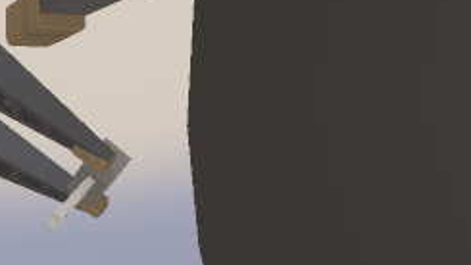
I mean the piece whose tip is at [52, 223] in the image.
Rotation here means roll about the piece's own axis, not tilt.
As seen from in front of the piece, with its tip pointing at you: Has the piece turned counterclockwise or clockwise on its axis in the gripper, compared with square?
Clockwise
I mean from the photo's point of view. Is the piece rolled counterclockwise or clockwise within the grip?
Clockwise
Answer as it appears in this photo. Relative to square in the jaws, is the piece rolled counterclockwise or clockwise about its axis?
Clockwise
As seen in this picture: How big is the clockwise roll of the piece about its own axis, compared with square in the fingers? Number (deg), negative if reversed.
15
